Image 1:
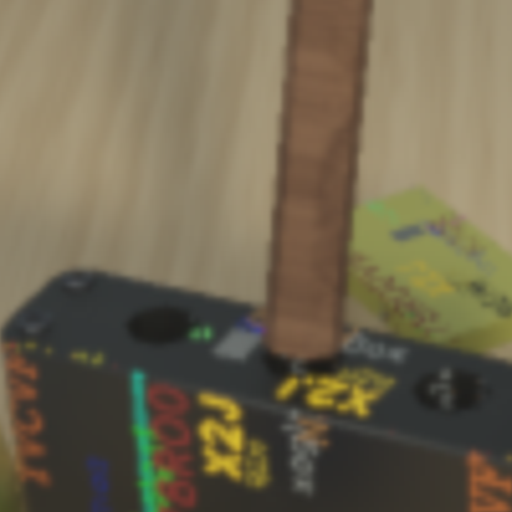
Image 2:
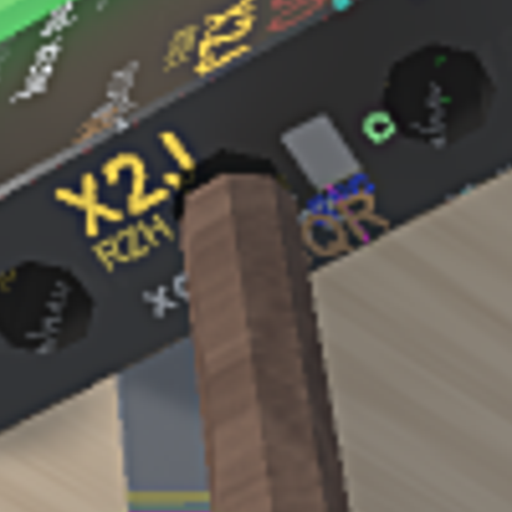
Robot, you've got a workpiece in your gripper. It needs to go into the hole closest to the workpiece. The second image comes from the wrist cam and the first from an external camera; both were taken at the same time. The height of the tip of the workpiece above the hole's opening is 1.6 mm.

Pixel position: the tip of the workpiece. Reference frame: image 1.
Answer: (302, 345)
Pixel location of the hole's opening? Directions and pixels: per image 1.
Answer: (303, 357)
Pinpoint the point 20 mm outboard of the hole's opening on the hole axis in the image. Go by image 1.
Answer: (296, 234)
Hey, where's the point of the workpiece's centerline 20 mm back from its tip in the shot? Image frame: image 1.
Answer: (313, 208)
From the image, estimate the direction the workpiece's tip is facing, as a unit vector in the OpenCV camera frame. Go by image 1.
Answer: [-0.08, 0.94, 0.32]
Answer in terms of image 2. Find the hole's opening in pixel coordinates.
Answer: (233, 204)
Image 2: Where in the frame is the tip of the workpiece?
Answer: (238, 215)
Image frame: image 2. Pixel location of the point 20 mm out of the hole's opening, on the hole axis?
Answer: (220, 317)
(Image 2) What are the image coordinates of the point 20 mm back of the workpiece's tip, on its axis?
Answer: (260, 372)
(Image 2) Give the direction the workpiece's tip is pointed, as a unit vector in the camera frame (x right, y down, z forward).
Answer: [-0.14, -0.66, 0.74]
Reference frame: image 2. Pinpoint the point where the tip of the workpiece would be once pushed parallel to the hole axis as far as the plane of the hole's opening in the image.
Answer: (239, 207)
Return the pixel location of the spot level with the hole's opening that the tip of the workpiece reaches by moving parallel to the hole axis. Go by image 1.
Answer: (302, 354)
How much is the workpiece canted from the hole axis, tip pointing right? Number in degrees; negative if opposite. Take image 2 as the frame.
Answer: -10
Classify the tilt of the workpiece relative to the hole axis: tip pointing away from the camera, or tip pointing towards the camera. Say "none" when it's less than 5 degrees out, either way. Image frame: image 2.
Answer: Towards
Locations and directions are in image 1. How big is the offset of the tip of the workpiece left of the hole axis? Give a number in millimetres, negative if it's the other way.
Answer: 0.1
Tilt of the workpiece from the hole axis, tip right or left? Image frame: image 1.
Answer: Left
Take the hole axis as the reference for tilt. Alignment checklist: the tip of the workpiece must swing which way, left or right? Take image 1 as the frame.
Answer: right
